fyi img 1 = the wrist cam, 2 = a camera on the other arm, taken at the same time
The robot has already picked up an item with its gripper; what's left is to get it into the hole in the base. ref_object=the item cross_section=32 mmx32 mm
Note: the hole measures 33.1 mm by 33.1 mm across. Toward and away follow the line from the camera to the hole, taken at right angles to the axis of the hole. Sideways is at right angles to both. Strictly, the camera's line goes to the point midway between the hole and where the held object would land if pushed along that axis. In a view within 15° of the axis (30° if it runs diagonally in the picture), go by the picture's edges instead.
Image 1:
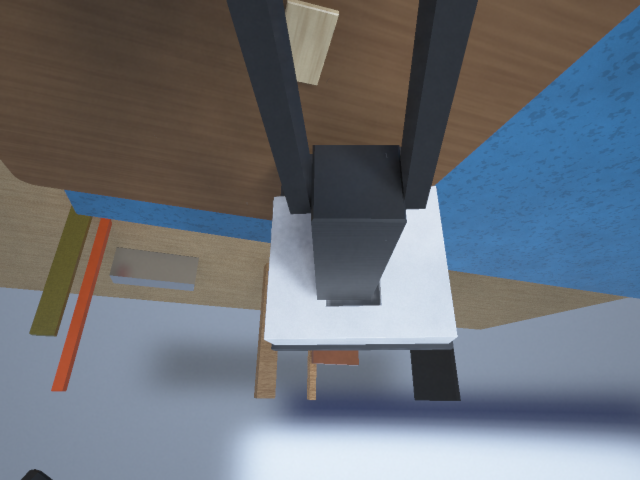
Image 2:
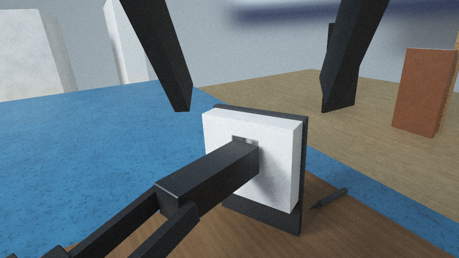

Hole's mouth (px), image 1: (352, 279)
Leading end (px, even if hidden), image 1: (343, 275)
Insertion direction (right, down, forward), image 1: [0.14, 0.40, 0.90]
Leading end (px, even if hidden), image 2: (247, 155)
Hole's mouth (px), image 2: (244, 151)
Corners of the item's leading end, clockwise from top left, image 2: (236, 139), (258, 146), (259, 171), (237, 163)
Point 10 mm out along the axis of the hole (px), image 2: (240, 155)
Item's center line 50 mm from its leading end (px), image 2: (215, 175)
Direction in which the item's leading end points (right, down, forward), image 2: [0.66, -0.32, 0.68]
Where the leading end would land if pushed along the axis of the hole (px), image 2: (249, 154)
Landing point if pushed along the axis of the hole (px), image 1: (343, 276)

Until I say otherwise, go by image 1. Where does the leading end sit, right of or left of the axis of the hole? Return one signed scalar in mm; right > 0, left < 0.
-4.8

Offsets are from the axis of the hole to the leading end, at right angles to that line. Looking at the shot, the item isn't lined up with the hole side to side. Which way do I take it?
Right

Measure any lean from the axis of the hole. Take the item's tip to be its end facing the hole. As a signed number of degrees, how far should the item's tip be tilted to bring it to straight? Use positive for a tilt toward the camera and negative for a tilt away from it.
+2°

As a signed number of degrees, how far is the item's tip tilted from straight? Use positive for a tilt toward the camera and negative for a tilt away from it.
-2°

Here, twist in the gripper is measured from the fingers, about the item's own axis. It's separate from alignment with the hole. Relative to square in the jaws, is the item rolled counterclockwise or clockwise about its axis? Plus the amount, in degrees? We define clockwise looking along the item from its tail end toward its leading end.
0°

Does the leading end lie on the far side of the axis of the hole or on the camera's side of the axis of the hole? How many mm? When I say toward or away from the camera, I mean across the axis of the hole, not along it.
Far side, 2.7 mm

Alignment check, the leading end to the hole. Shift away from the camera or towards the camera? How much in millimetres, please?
Towards, 2.7 mm

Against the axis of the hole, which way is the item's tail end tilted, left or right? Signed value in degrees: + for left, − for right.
-7

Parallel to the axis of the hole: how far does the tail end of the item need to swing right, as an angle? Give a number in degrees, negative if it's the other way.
-7

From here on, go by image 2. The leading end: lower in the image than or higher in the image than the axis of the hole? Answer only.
Lower

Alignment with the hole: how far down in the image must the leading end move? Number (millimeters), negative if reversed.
-4.9
